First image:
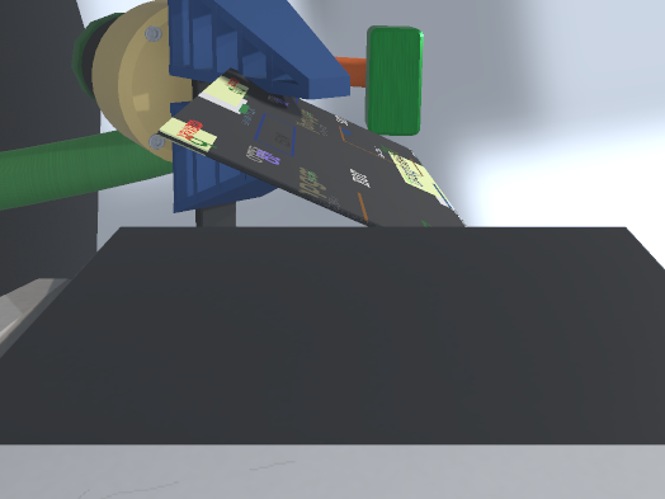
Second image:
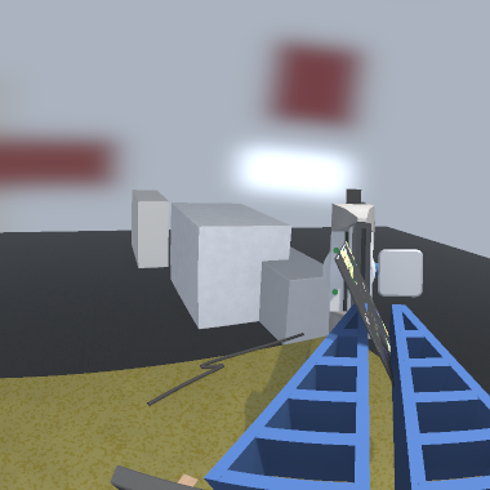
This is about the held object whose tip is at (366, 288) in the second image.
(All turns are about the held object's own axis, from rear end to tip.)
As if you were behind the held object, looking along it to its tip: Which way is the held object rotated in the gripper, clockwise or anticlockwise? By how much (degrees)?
26° anticlockwise
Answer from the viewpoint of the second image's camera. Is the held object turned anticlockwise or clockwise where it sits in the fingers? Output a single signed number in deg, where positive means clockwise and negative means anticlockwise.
-26
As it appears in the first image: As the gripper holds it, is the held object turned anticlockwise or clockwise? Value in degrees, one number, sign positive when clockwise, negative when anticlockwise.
+26
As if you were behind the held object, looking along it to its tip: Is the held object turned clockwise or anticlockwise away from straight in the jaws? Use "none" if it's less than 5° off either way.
anticlockwise
